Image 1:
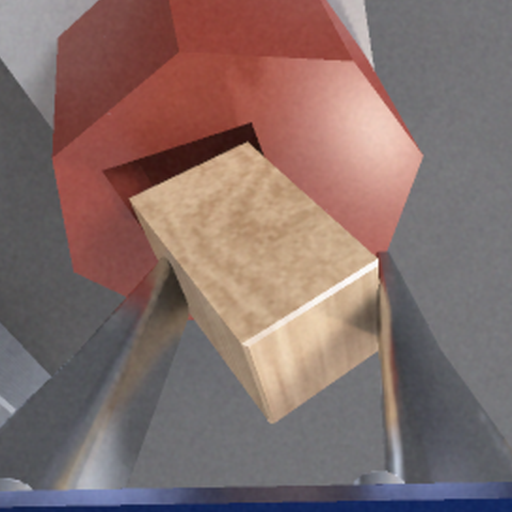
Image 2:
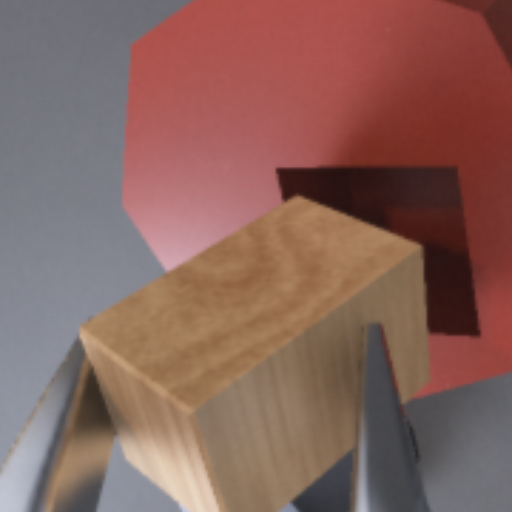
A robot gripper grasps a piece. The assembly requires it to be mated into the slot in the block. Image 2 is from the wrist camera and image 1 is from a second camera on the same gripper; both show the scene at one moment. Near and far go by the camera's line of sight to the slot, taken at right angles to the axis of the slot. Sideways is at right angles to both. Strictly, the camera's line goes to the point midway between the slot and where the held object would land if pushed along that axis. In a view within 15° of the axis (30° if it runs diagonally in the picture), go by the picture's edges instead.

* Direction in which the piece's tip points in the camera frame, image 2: [0.60, -0.44, 0.67]
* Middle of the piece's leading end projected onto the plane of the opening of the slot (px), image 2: [381, 263]
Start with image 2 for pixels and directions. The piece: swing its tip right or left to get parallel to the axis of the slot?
Left
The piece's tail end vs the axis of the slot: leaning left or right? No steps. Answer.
Left
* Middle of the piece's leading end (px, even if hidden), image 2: [366, 286]
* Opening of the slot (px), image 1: [205, 199]
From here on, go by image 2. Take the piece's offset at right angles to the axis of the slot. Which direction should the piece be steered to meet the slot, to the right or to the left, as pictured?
It should be steered to the left.
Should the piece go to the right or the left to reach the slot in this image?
The left
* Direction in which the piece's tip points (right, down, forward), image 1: [-0.61, -0.57, 0.55]
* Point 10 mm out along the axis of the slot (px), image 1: [211, 231]
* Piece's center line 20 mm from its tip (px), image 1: [254, 269]
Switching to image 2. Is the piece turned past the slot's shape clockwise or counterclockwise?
clockwise
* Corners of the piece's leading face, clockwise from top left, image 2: [303, 198], [421, 246], [429, 373], [320, 318]
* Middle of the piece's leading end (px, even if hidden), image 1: [205, 215]
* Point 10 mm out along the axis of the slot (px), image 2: [356, 285]
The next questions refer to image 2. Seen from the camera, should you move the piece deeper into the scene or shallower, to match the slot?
Shallower
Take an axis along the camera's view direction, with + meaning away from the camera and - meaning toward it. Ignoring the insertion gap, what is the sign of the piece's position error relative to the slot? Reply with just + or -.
+
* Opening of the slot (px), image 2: [378, 253]
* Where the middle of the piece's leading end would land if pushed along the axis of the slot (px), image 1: [201, 193]
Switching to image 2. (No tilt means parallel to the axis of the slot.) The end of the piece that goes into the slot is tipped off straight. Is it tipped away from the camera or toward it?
toward
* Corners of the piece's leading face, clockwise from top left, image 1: [132, 197], [243, 144], [264, 229], [170, 280]
